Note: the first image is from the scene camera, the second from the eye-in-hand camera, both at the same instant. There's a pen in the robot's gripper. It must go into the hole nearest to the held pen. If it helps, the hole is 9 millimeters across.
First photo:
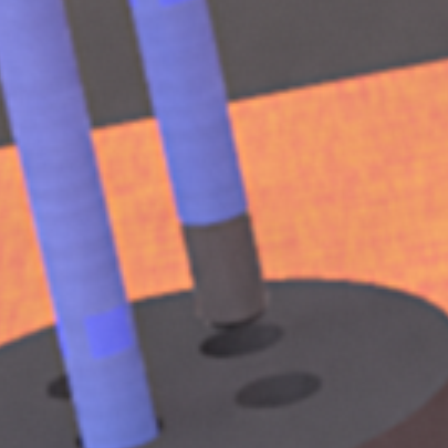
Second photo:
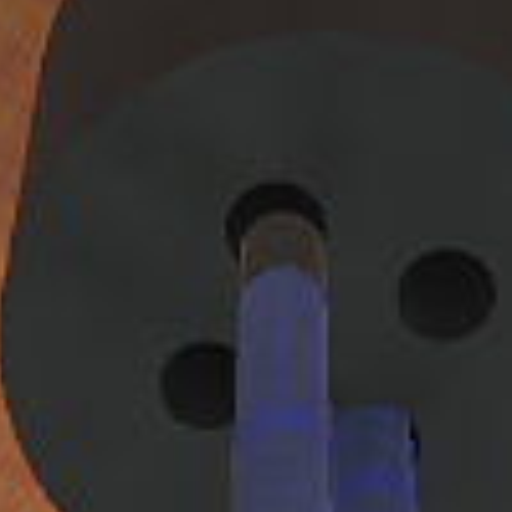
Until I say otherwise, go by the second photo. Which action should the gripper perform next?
It's lined up and straight, so push it straight in.
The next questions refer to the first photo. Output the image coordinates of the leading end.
x=236, y=318
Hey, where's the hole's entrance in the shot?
x=241, y=340
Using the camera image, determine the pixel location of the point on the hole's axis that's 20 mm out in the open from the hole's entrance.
x=202, y=159
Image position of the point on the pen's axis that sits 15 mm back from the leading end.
x=207, y=181
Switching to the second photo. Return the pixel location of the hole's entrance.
x=276, y=229
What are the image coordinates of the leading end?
x=282, y=247
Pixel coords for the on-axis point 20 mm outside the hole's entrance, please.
x=276, y=335
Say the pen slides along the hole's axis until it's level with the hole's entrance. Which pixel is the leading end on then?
x=282, y=233
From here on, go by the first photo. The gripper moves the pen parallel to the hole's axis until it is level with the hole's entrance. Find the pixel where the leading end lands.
x=241, y=342
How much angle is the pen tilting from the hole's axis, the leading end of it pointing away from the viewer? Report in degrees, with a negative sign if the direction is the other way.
-0.2
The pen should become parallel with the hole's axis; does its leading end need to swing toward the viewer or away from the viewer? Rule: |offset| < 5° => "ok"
ok
